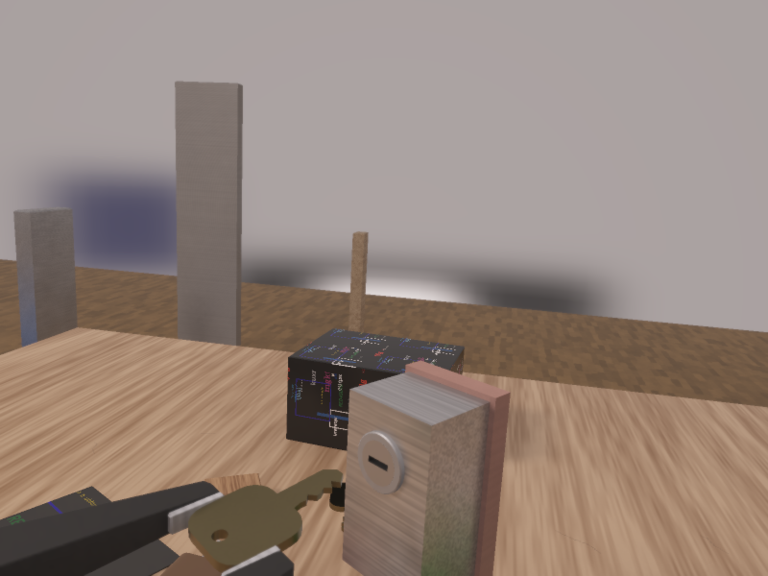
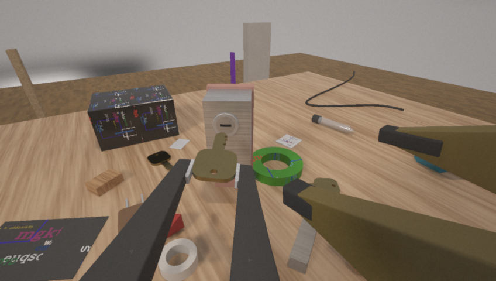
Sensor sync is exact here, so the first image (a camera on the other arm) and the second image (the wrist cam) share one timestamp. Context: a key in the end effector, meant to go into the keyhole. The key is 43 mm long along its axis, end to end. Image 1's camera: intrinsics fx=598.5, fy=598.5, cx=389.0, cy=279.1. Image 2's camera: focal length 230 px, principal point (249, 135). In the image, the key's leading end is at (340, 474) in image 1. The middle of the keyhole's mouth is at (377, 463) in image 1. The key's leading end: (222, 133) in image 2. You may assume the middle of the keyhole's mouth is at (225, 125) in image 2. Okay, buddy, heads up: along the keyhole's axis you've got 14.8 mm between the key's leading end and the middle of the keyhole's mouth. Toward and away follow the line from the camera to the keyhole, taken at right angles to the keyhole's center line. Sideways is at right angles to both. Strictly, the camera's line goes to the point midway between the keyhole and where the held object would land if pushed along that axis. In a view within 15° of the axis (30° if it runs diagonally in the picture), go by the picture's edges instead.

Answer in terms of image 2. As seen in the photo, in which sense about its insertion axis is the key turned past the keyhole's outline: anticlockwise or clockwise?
clockwise
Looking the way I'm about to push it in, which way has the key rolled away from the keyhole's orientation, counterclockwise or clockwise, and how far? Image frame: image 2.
Clockwise, 5°.
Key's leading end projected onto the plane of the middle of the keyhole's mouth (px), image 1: (377, 458)
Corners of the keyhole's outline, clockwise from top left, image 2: (219, 124), (231, 124), (231, 126), (220, 126)
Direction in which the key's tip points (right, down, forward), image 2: [0.03, -0.58, 0.82]
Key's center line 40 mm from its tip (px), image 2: (213, 175)
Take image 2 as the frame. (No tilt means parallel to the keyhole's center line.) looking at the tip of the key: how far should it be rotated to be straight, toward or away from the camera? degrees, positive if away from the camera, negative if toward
+6°
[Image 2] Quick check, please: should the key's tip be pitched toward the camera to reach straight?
No
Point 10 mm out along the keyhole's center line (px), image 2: (224, 131)
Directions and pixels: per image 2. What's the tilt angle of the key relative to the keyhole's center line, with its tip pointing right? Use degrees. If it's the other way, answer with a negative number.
-1
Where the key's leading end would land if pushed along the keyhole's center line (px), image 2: (224, 124)
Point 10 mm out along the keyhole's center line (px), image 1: (353, 473)
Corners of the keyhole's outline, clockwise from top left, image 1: (368, 454), (387, 465), (387, 471), (368, 461)
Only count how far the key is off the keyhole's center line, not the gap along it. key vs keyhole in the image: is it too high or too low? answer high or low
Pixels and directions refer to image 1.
high
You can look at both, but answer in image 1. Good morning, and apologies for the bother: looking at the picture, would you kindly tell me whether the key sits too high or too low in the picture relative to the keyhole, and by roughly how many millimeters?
Too high, by 1 mm
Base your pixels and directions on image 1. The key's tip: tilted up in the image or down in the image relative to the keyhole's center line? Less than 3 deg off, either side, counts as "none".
Up
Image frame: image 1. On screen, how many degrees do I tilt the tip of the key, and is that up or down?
5°, down
